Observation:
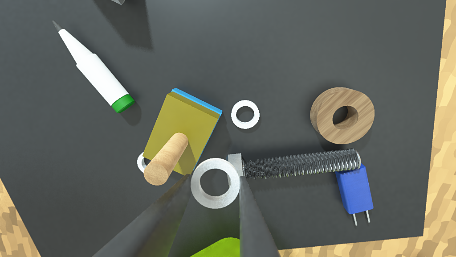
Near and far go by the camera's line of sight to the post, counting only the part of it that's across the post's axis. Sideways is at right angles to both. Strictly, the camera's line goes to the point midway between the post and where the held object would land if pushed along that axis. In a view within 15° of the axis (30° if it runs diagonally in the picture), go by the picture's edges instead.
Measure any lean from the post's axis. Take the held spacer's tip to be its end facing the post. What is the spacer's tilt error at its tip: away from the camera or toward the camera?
The tip is off by 14° away from the camera.

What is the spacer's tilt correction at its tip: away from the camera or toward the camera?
The tip needs 14° toward the camera.

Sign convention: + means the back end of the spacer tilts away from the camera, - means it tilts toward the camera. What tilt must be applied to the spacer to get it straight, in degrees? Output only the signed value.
+14

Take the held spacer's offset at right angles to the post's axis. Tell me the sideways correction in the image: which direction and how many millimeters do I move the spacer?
Left, 32.7 mm

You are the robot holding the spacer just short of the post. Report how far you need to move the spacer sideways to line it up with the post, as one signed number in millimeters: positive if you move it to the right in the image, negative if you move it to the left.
-32.7 mm

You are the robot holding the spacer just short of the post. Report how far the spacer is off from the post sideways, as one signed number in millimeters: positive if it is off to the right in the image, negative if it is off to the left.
+32.7 mm

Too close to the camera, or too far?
Too close.

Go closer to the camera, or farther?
Farther.

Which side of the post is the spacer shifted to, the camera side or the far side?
The camera side, 18.2 mm.
